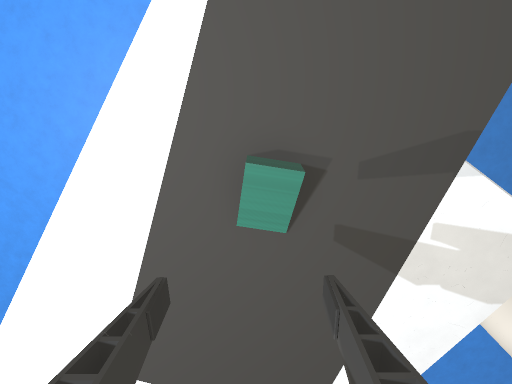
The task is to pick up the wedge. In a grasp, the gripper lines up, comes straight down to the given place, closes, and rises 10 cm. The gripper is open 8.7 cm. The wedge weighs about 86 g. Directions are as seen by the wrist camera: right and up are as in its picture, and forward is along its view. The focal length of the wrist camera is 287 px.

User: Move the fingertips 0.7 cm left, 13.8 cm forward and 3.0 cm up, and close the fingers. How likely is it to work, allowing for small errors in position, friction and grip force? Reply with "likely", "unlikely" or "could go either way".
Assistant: unlikely

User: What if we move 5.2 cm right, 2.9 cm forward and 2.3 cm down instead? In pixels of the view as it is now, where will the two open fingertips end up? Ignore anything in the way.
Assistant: (259, 309) and (391, 308)

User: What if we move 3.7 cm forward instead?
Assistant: (185, 272) and (310, 270)
